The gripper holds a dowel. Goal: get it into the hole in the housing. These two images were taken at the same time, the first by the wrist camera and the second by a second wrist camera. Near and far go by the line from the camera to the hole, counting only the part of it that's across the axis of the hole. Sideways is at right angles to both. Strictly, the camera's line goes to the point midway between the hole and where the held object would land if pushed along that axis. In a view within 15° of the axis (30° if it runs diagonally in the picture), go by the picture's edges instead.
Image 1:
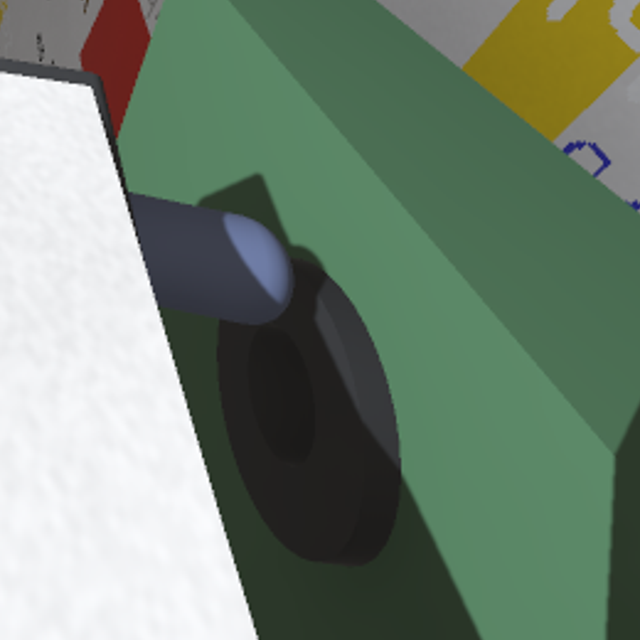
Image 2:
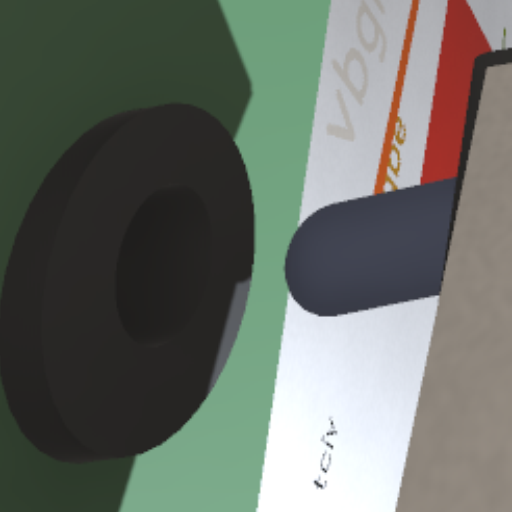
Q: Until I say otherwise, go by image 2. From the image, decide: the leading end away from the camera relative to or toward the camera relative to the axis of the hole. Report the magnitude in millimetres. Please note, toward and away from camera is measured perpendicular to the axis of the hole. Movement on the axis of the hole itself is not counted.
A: away, 10.2 mm

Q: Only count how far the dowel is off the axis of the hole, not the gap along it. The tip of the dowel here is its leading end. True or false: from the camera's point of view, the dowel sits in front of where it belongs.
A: False

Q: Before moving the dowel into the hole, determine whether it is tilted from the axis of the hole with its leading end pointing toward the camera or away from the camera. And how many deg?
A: toward, 1°

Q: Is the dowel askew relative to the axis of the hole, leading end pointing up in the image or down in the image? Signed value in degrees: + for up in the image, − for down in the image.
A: -3

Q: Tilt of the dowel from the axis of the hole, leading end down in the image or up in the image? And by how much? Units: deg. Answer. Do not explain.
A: down, 3°
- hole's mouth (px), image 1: [279, 391]
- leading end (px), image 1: [285, 276]
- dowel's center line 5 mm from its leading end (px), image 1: [222, 263]
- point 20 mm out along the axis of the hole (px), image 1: [36, 357]
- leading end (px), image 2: [292, 267]
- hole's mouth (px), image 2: [167, 261]
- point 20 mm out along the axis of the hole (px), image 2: [463, 214]
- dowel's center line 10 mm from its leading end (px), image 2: [419, 240]
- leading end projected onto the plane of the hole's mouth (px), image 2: [258, 272]
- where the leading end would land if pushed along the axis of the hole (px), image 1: [318, 282]
